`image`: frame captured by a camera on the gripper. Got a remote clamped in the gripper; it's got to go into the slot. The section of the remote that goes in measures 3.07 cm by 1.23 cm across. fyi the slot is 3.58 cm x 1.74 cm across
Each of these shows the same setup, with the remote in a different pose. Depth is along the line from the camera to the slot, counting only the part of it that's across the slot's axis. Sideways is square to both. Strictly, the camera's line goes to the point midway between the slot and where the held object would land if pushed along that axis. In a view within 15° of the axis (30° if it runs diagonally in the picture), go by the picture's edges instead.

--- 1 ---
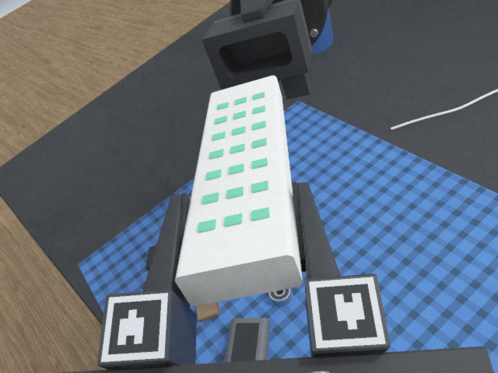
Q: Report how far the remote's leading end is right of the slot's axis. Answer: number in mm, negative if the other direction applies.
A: 3.5
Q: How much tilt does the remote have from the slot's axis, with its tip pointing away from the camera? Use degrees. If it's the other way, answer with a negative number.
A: 6.3
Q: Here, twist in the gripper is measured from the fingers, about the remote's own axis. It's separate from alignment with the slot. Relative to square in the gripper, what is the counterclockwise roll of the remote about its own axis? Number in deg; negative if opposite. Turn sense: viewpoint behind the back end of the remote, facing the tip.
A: 9.5
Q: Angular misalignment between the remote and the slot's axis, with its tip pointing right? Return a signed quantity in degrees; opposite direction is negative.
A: -8.3
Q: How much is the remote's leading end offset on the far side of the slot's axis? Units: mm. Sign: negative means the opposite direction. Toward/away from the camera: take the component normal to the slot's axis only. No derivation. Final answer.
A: 4.3
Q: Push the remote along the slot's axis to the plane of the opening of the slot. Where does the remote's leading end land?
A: (258, 66)
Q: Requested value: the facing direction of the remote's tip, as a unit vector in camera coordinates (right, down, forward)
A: [0.01, -0.61, 0.79]

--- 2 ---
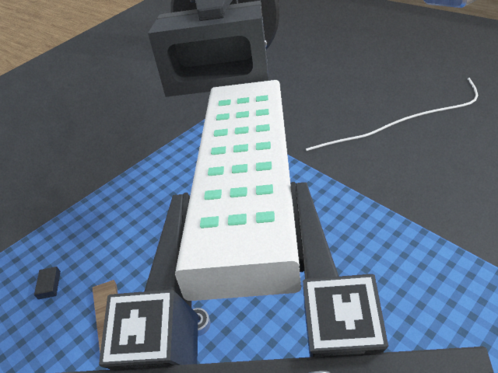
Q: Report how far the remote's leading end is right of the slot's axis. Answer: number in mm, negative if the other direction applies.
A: 17.5
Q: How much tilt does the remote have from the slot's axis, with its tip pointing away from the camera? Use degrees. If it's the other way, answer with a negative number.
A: 0.0
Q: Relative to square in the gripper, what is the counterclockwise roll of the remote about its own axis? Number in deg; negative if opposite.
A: 0.0
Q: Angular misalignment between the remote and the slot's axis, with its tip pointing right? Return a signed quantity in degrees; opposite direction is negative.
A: 0.0
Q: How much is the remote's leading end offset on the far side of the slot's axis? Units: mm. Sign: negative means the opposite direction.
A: 13.3
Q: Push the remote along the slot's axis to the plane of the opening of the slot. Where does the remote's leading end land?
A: (246, 93)
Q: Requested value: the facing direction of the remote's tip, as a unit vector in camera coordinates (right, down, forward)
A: [0.01, -0.61, 0.79]

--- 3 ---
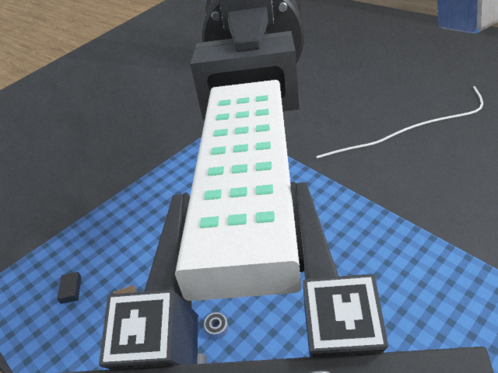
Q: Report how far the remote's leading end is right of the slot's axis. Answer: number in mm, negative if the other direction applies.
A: 0.0
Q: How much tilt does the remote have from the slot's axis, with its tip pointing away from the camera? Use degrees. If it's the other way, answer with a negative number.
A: 0.0
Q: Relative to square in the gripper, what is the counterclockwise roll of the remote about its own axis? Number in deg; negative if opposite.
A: 0.0
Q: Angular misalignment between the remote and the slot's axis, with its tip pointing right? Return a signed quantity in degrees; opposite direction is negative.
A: 0.0
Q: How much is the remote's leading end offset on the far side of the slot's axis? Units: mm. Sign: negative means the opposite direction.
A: 0.0
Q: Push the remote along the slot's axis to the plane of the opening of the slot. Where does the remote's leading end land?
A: (246, 87)
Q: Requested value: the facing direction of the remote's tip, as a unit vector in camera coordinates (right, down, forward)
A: [0.01, -0.61, 0.79]

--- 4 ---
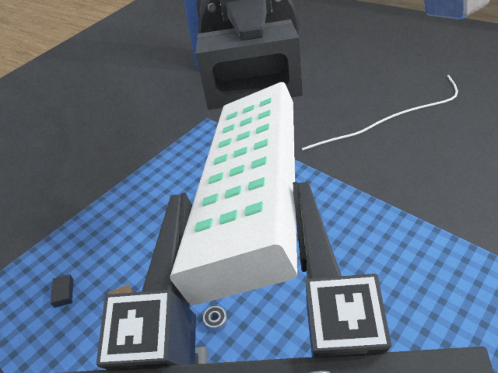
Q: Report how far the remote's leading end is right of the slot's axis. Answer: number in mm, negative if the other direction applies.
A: 0.5
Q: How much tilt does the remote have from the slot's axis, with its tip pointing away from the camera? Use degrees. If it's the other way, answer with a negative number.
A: 4.9
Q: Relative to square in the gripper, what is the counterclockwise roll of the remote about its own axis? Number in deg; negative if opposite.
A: 17.4
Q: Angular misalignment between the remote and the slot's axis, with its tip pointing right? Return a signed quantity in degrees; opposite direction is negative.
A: 7.2
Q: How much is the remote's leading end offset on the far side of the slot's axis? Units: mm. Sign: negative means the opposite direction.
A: 7.6
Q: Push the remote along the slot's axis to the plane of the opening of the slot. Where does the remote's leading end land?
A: (254, 90)
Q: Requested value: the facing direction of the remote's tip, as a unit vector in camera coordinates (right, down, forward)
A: [0.07, -0.56, 0.82]

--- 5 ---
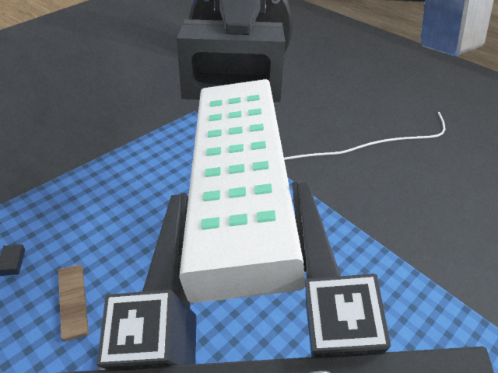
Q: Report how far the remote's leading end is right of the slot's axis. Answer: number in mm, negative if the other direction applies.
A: 3.6
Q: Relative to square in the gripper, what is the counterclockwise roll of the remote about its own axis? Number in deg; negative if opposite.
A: 0.0
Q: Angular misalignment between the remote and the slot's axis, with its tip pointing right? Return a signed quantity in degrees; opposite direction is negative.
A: -3.0
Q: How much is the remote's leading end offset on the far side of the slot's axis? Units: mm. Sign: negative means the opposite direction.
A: 7.0
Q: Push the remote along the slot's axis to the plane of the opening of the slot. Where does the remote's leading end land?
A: (237, 86)
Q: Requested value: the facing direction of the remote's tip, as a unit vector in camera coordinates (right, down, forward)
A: [-0.04, -0.61, 0.79]

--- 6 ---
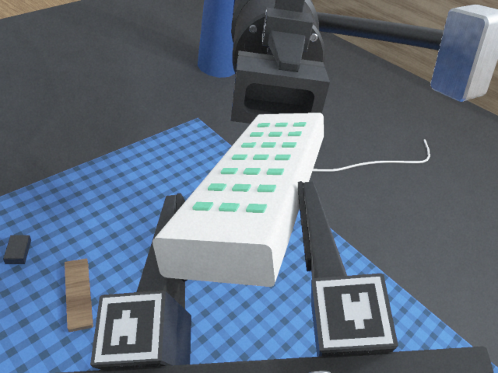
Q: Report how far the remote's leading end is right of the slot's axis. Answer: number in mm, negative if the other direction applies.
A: 3.9
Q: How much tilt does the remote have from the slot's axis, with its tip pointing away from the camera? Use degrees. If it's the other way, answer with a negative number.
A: 12.3
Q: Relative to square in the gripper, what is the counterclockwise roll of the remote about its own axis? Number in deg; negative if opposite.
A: -1.3
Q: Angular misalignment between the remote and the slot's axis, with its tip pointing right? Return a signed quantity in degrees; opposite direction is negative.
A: 12.9
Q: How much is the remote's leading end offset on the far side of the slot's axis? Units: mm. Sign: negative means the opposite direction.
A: -2.0
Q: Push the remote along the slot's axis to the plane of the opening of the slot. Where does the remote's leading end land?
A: (285, 97)
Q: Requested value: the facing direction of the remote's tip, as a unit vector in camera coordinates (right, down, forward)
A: [0.26, -0.44, 0.86]

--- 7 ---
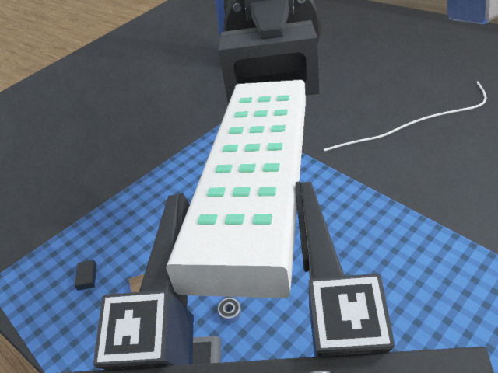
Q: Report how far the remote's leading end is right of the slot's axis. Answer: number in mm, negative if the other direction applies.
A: -0.7
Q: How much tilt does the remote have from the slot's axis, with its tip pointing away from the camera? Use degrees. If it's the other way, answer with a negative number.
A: 0.0
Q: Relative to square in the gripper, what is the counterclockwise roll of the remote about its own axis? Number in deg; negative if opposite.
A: 0.0
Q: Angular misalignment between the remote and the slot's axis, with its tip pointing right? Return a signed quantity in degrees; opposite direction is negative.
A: 7.4
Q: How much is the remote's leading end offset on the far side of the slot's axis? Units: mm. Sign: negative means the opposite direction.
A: -0.8
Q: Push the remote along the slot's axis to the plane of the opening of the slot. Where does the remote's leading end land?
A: (268, 71)
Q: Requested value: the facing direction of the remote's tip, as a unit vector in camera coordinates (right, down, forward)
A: [0.14, -0.62, 0.77]

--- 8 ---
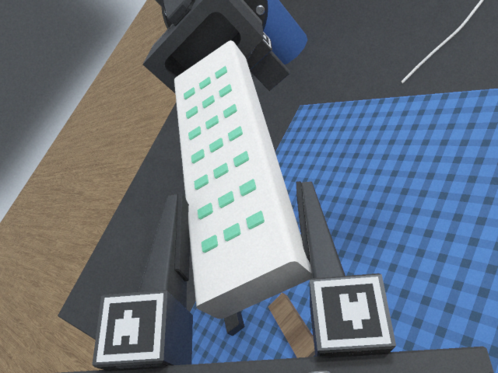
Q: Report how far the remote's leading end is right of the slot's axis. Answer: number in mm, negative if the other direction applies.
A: 4.9
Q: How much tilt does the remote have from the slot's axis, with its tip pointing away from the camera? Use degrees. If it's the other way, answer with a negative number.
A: -8.7
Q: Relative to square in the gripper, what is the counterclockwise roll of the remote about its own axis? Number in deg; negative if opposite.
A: 24.3
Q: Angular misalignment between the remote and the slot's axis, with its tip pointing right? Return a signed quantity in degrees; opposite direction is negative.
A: -12.3
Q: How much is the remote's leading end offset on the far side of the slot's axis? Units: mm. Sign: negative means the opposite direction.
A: 2.7
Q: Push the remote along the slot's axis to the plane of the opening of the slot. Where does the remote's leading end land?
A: (211, 60)
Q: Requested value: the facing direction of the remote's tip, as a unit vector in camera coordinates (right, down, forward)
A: [-0.17, -0.74, 0.65]
